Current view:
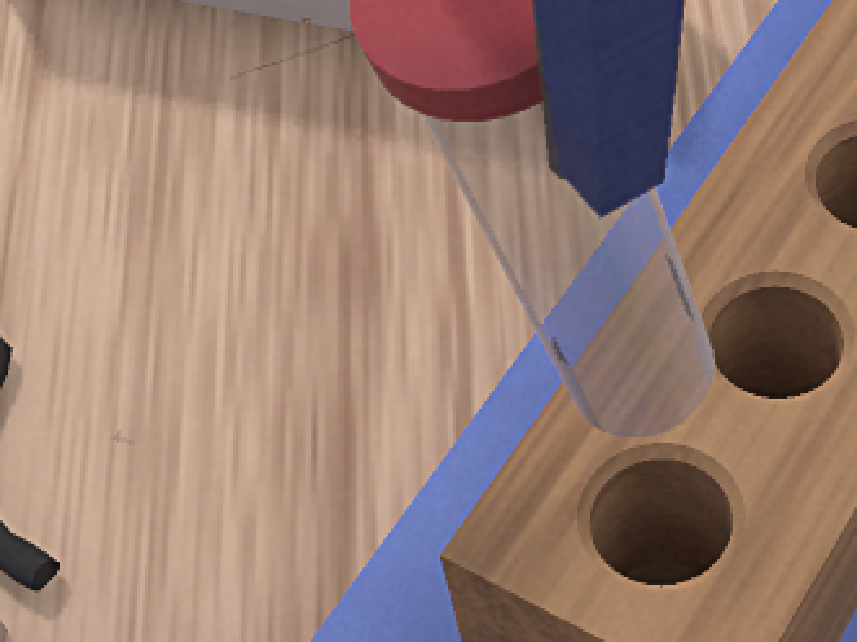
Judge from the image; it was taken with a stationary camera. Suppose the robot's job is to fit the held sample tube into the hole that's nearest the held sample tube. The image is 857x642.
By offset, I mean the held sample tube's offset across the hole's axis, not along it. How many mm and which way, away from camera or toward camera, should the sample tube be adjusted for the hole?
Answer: 1.6 mm away from the camera.

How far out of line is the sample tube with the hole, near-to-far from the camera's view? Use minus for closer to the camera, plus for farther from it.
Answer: -1.6 mm

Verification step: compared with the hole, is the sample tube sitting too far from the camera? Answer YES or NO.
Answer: NO

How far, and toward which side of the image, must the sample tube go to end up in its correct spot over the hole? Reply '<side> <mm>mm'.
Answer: right 2.0mm

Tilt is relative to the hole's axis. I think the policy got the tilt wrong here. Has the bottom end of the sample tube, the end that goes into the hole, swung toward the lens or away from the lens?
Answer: away

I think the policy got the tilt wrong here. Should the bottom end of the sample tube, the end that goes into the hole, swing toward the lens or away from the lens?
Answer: toward

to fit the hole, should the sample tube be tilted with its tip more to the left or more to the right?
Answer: left

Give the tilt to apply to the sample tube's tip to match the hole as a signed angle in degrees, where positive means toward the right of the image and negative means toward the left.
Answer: -10°
